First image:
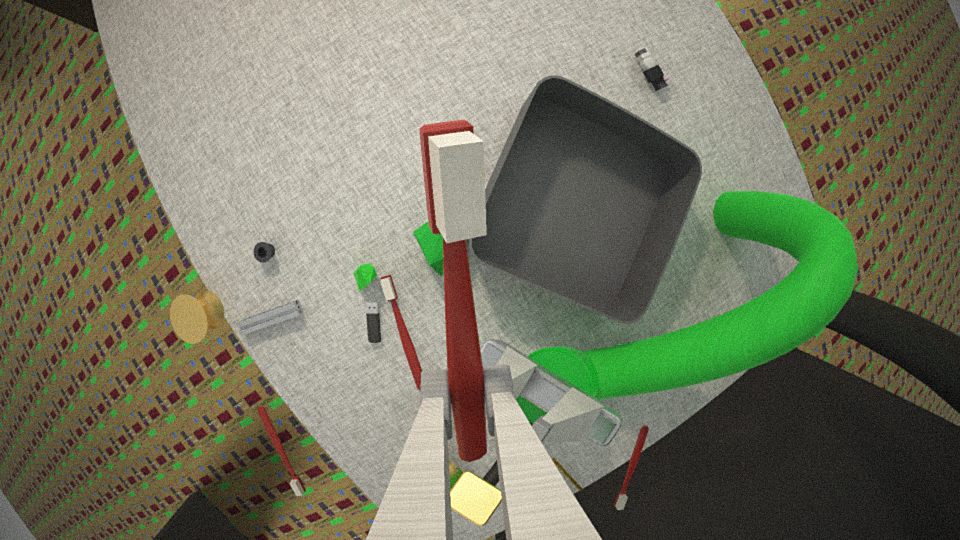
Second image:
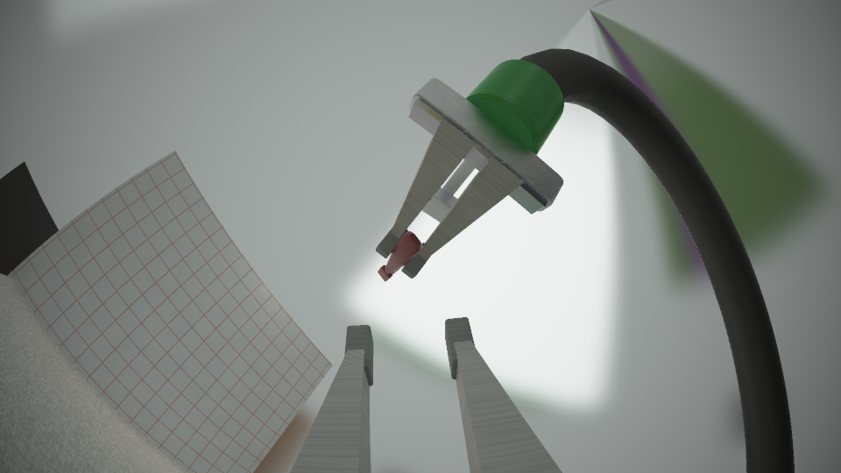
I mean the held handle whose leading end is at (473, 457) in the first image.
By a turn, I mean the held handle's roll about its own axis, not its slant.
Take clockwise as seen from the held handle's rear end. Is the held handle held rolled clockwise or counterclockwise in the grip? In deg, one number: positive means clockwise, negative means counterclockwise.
-15
